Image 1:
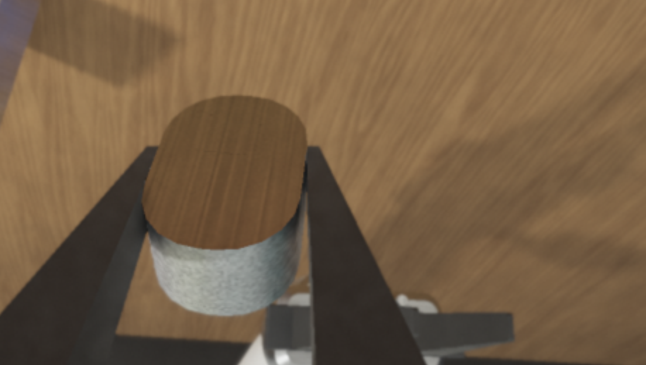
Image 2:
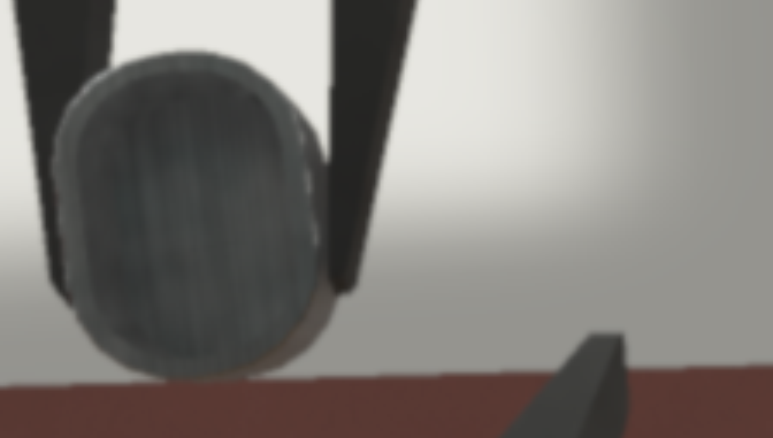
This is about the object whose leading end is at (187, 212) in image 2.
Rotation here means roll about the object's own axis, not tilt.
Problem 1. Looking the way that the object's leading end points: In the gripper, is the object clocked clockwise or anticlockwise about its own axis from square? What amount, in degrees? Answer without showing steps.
Clockwise, 6 degrees
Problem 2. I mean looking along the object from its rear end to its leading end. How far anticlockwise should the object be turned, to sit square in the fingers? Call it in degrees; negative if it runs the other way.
6
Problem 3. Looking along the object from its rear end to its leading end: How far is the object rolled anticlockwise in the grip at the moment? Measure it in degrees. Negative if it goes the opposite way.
-6
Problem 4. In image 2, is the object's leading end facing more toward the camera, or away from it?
Toward
